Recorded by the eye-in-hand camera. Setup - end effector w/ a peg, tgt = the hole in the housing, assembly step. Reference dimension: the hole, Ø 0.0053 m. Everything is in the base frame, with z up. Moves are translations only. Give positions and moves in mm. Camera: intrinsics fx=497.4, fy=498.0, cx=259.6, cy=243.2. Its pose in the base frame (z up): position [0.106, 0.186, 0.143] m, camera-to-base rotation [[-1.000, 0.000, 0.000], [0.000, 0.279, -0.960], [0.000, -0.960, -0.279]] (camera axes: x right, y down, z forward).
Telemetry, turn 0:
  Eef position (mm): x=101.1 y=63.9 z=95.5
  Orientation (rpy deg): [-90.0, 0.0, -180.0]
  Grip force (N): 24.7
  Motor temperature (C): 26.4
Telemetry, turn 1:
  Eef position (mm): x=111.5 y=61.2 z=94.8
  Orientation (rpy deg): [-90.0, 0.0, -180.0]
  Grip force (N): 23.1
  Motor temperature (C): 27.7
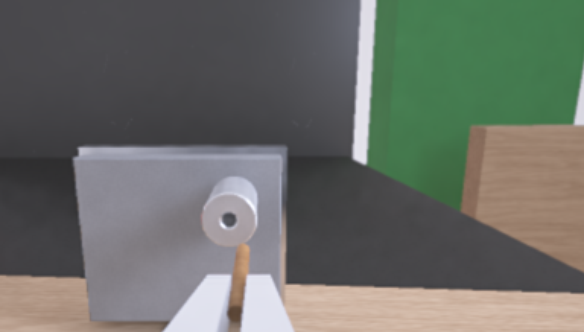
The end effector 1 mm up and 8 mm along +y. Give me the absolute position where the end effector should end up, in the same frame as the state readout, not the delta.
x=111.5 y=69.2 z=95.8
